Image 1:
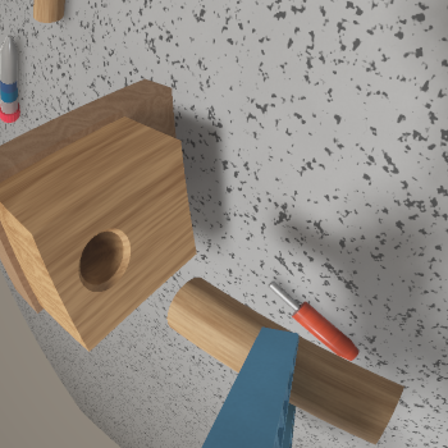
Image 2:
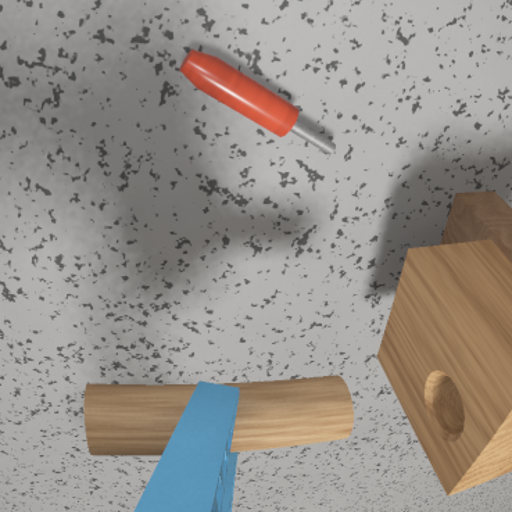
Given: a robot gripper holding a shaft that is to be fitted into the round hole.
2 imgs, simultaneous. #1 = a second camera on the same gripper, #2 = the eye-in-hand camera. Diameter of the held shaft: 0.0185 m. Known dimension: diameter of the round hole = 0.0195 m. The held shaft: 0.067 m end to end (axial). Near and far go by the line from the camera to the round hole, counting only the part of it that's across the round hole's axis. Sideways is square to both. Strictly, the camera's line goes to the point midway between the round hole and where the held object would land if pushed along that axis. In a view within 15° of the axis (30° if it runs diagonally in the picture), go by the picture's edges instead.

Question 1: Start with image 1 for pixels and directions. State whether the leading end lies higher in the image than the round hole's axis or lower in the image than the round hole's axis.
Higher

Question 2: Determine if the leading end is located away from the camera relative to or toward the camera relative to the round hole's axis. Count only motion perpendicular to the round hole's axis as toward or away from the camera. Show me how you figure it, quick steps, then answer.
Image 1: leading end at (187, 303), round hole at (105, 260)
Image 2: leading end at (339, 406), round hole at (443, 406)
Let g be the gap along the axis, d the offset away from image 1's camera, and s the offset downward in image 1
s ≈ -3.4 mm
In image 1 it looks 27.4 mm out along the axis: 0.74 g + 0.68 d + 0.01 s = 27.4
In image 2 it looks 27.7 mm out along the axis: 0.88 g - 0.27 d - 0.39 s = 27.7
Solving: g = 31.7 mm, d = 5.8 mm
=> Away

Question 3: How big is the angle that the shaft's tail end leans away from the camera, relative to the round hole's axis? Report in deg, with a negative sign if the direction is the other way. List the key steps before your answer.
If it were straight, the shaft would be seen about 59° from end-on
It's seen about 64° from end-on
Its tail end leans 64 - 59 = 5° away from the camera, so its leading end points toward the camera
=> 5

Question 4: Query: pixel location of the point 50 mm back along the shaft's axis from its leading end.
(332, 389)

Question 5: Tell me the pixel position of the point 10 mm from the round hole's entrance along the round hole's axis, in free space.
(124, 274)

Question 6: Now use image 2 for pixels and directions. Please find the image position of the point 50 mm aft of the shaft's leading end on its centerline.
(155, 420)

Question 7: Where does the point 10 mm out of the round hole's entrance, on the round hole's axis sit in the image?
(414, 414)

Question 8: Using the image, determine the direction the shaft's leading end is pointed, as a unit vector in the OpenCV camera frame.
[0.92, 0.06, 0.40]

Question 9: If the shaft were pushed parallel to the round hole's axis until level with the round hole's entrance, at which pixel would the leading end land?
(438, 385)

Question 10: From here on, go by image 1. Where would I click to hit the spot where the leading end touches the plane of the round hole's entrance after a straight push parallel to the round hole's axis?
(120, 259)
